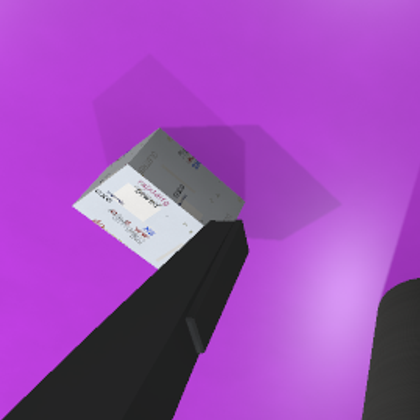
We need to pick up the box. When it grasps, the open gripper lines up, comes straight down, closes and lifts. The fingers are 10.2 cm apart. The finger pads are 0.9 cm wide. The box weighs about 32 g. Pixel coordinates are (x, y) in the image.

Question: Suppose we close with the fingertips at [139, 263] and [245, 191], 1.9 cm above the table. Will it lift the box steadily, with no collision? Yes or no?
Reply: Yes
